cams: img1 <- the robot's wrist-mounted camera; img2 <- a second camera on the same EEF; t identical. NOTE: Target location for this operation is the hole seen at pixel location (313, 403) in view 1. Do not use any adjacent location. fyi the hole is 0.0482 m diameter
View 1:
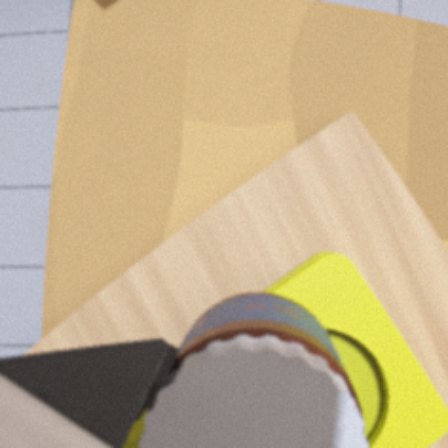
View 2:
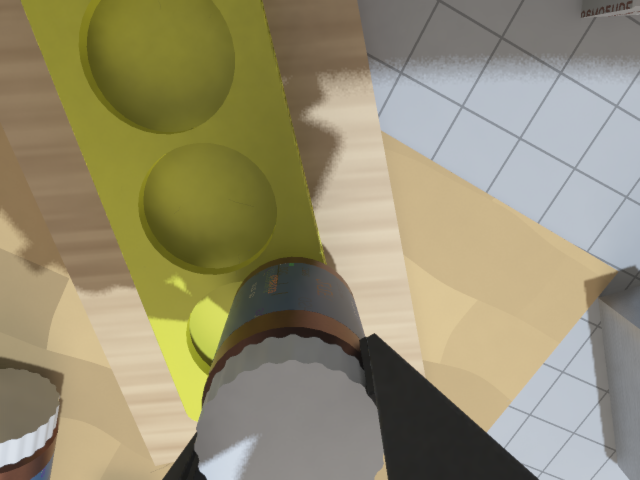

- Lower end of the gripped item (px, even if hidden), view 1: [257, 368]
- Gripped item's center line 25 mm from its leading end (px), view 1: [256, 391]
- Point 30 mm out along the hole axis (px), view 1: [329, 433]
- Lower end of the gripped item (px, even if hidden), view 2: [294, 314]
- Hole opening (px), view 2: [248, 337]
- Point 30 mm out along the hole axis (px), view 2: [240, 385]
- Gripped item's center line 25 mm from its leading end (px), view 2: [293, 345]
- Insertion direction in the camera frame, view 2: [-0.05, -0.34, 0.94]
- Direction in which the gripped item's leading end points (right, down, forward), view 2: [-0.04, -0.27, 0.96]
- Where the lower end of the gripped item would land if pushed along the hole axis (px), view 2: [294, 310]
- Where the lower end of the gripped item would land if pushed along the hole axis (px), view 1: [257, 366]
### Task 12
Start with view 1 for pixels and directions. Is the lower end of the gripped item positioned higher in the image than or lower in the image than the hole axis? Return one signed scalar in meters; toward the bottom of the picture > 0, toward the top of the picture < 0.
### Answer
-0.0119
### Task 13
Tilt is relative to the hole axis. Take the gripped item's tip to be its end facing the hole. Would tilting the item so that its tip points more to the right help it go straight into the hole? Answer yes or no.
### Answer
no
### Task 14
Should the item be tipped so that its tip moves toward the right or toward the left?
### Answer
Its tip should move toward the left.
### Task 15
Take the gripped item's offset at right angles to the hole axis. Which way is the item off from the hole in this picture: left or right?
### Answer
left
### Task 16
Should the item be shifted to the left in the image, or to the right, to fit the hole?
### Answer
It should be shifted to the right.
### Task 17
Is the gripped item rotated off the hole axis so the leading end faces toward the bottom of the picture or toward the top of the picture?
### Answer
Up
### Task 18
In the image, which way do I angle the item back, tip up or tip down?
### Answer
Tip down
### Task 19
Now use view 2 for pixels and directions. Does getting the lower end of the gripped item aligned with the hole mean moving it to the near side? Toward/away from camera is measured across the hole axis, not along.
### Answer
No
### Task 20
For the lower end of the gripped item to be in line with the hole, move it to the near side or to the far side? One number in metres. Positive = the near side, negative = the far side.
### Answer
-0.0134
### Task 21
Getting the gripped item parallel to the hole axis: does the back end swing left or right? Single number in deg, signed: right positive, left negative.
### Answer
1
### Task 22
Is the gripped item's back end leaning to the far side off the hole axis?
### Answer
No
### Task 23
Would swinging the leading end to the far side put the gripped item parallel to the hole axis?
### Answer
No
